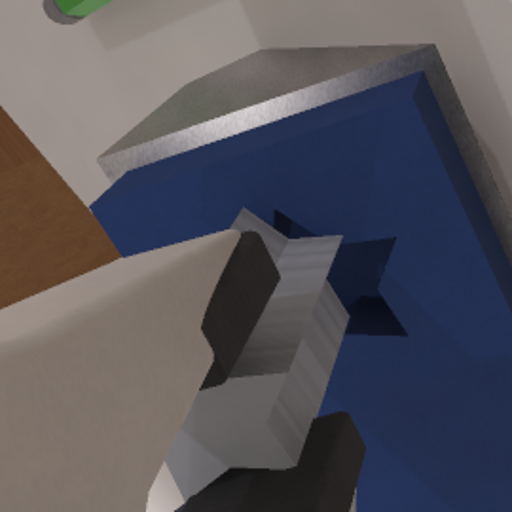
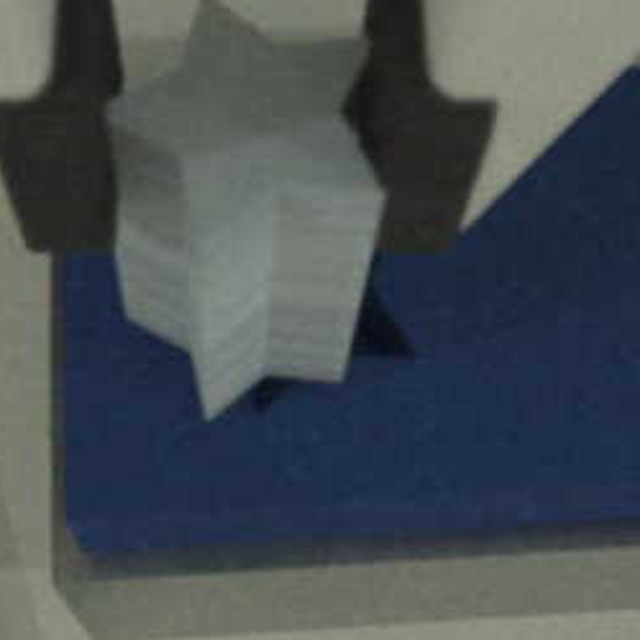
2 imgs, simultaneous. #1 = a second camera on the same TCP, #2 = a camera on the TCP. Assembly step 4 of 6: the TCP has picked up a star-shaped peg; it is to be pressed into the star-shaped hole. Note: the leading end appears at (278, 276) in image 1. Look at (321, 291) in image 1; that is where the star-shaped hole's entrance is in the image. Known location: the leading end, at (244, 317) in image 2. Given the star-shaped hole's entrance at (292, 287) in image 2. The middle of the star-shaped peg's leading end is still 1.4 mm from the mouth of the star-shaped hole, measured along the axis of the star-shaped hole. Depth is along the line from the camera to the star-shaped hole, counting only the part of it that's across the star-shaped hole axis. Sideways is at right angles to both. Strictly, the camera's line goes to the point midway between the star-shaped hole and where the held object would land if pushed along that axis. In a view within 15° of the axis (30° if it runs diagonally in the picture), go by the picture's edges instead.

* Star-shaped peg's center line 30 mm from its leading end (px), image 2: (250, 125)
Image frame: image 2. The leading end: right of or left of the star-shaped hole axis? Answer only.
Left
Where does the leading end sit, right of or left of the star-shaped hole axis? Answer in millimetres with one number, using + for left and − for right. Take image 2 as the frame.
+4
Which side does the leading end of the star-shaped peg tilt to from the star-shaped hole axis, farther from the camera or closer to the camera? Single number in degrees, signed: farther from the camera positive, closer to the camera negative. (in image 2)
-1
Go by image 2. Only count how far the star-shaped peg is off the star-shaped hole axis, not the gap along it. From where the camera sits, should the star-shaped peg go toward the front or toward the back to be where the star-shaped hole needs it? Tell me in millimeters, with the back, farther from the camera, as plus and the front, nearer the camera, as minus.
+4 mm
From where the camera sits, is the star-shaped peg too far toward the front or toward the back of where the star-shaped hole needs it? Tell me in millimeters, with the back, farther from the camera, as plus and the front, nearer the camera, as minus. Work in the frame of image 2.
-4 mm
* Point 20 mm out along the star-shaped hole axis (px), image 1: (285, 375)
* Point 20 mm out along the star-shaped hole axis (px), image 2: (303, 173)
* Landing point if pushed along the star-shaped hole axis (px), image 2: (244, 324)
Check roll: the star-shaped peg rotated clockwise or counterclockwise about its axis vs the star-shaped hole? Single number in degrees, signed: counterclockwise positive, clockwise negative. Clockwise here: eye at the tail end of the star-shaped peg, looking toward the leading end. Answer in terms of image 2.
-4
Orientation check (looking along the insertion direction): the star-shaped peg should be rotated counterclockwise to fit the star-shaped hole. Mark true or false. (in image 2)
True
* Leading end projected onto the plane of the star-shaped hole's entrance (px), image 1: (281, 271)
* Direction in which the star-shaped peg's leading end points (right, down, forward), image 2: [-0.01, 0.37, 0.93]
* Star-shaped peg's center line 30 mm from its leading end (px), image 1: (210, 415)
